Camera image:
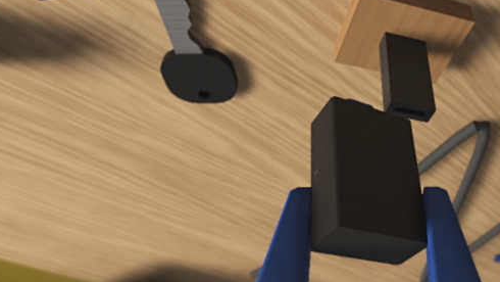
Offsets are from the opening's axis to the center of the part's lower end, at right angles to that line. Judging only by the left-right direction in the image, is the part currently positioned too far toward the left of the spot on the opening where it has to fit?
Yes

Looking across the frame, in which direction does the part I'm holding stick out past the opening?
To the left.

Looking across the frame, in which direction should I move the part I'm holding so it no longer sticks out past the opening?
To the right.

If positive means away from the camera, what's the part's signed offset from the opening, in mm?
-6.3 mm

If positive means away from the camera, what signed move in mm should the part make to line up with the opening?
+6.3 mm

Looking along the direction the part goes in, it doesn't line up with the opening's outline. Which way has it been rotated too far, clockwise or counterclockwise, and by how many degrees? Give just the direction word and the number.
clockwise 11.4

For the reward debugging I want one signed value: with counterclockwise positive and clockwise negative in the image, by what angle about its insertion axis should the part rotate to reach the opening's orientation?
11.4°

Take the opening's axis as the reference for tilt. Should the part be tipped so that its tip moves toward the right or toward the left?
Its tip should move toward the right.
